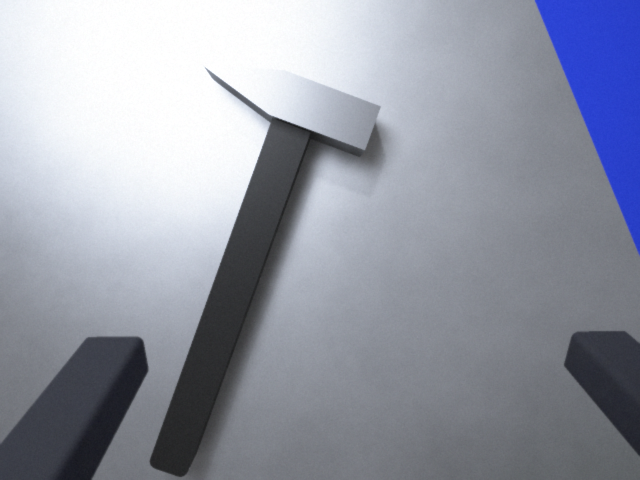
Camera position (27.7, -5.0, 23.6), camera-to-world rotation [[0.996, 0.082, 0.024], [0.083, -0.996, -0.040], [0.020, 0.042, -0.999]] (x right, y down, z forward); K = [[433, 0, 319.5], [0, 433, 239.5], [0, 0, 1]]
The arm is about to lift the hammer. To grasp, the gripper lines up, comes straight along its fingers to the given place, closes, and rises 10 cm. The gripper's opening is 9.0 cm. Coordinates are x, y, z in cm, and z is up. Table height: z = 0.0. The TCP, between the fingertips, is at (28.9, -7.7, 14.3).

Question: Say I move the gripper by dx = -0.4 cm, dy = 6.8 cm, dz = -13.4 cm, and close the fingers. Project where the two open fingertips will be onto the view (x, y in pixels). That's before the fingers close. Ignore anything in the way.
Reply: (246, 144) and (419, 143)

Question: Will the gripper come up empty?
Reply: No
